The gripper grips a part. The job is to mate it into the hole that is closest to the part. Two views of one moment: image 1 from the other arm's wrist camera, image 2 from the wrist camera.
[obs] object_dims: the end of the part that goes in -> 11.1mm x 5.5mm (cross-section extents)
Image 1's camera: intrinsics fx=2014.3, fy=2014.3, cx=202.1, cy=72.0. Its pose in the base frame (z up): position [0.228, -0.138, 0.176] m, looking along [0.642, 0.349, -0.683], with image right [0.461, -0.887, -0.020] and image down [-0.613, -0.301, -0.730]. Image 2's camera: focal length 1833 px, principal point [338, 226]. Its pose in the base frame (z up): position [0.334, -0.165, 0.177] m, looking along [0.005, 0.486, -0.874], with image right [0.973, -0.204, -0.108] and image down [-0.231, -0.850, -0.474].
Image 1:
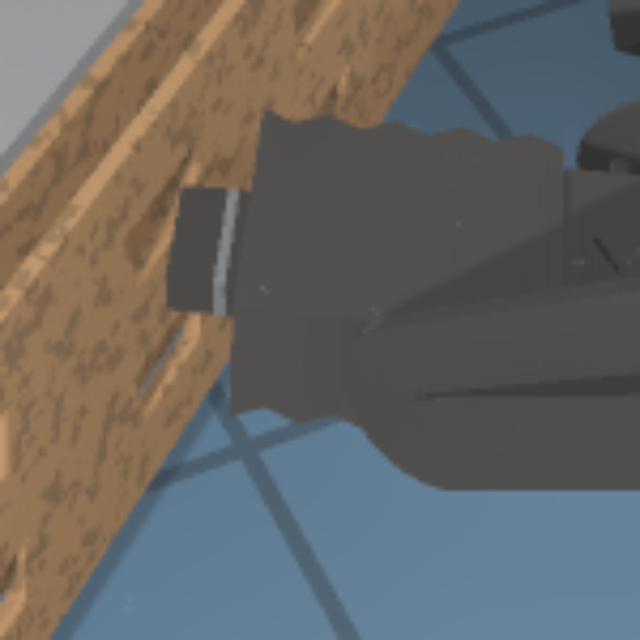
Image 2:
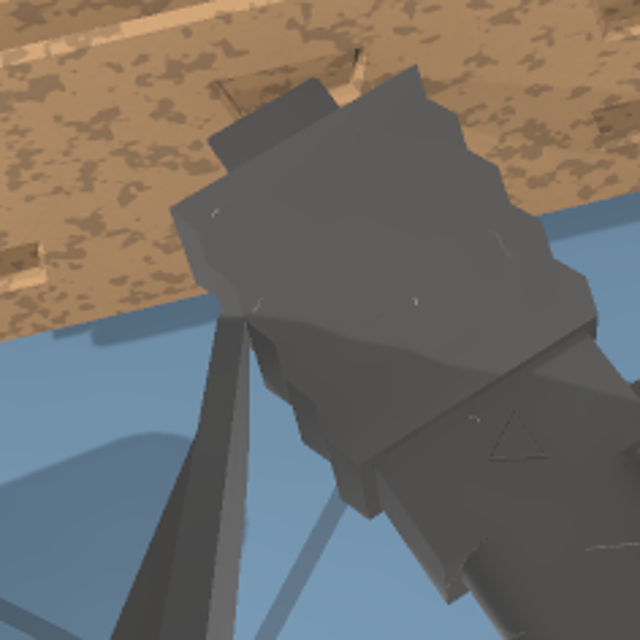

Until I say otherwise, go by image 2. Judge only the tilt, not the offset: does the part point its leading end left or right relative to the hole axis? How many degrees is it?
Left, 20.3°
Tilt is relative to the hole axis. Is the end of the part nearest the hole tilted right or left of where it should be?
left
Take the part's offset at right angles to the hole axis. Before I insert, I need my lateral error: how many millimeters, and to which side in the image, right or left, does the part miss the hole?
3.1 mm, left
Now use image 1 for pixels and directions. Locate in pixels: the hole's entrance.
[165, 217]
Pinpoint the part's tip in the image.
[173, 251]
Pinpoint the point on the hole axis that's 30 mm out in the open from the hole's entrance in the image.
[479, 333]
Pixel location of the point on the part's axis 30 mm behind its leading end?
[516, 286]
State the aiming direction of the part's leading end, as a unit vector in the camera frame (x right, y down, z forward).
[-0.99, -0.09, 0.08]
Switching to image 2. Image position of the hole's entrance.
[293, 90]
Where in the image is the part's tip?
[264, 122]
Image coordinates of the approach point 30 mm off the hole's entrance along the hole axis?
[366, 397]
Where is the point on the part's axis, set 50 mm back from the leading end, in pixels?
[607, 594]
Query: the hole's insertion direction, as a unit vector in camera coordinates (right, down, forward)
[-0.20, -0.85, 0.49]
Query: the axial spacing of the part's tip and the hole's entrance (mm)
2.5 mm
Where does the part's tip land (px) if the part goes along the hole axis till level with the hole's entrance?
[258, 99]
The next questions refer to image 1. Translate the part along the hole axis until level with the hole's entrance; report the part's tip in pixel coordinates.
[148, 241]
